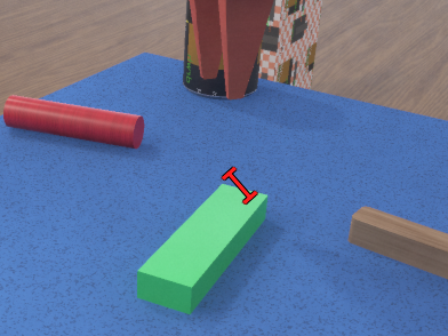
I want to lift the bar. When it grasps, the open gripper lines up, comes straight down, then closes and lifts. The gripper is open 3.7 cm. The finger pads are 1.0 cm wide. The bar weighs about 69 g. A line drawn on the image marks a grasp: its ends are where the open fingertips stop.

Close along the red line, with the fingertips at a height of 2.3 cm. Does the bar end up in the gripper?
No.
